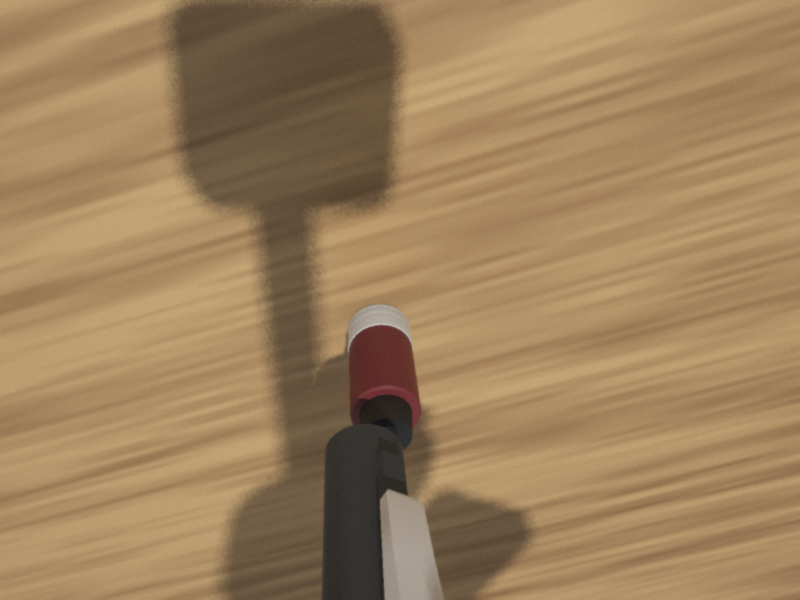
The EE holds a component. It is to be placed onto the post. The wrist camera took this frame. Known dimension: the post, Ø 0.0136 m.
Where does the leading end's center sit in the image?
[364, 452]
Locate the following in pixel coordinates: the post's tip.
[389, 452]
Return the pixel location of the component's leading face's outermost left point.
[325, 454]
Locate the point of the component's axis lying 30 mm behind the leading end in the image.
[368, 562]
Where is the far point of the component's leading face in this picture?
[366, 479]
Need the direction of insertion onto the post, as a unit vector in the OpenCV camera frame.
[-0.07, -0.54, 0.84]
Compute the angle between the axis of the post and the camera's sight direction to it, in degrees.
45.2°
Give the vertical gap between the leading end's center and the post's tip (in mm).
2.5 mm
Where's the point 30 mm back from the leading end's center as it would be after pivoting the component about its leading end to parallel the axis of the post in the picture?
[368, 562]
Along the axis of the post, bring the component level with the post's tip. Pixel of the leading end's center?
[363, 444]
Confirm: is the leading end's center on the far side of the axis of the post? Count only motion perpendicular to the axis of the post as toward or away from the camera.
no
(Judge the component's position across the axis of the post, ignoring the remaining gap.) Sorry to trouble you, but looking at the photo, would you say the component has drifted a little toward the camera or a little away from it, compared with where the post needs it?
toward
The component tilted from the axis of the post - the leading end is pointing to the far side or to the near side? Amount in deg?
far side, 0.1°
